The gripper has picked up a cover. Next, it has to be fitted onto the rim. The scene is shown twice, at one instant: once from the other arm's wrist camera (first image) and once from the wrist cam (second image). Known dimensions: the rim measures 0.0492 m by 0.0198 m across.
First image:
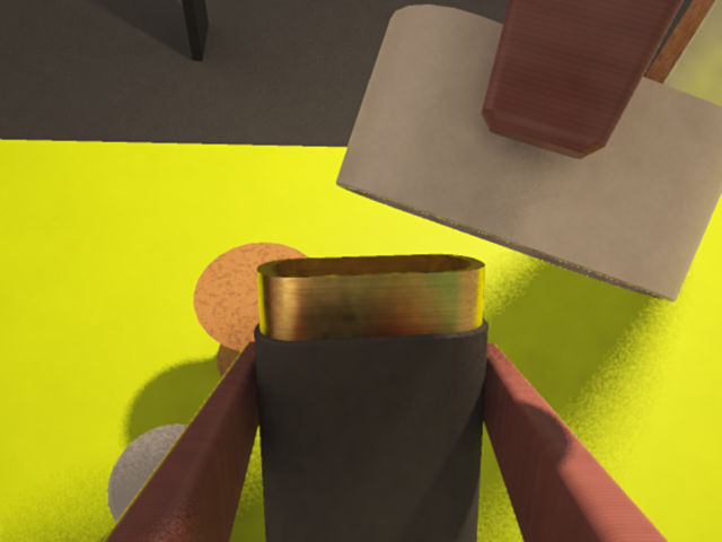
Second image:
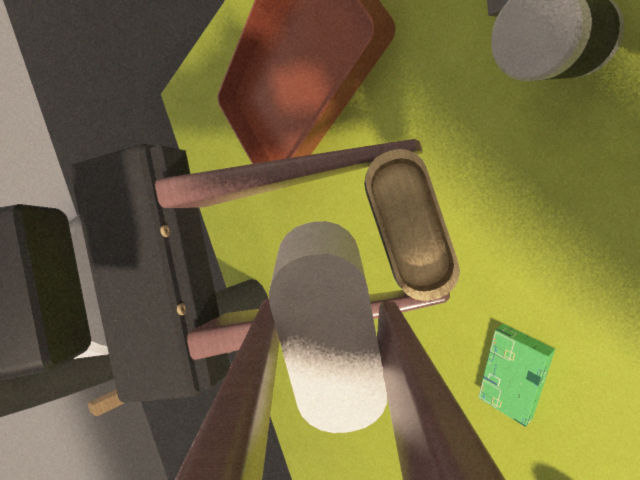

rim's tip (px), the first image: [372, 264]
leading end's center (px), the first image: [498, 242]
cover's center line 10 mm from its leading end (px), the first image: [521, 180]
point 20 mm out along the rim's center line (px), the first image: [372, 170]
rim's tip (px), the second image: [412, 225]
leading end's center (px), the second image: [328, 303]
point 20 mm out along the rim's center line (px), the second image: [414, 225]
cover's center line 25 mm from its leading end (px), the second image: [330, 350]
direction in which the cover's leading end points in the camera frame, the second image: [0.00, -0.35, 0.94]
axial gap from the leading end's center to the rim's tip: 9.6 mm
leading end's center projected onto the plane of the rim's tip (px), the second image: [332, 297]
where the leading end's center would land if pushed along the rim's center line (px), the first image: [495, 302]
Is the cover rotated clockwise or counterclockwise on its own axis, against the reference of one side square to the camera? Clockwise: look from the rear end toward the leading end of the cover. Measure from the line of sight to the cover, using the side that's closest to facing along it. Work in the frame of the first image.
counterclockwise
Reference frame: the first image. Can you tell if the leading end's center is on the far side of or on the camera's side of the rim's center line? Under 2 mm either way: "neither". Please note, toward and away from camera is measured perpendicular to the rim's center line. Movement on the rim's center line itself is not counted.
camera's side
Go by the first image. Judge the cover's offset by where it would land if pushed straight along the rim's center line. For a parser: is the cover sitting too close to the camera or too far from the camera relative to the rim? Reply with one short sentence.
It is too close to the camera.
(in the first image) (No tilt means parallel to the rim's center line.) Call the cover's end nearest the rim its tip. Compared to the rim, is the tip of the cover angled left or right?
Left.
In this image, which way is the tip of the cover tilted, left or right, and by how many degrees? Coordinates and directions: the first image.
Left, 19 degrees
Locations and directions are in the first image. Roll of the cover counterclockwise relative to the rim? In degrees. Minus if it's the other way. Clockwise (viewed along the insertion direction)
-9
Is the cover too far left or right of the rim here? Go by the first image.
right
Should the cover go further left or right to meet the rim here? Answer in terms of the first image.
left
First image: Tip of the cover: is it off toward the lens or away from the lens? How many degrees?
Toward the lens, 9°
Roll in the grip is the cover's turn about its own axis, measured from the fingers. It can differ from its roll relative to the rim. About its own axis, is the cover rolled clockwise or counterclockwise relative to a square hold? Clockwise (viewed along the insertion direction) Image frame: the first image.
counterclockwise
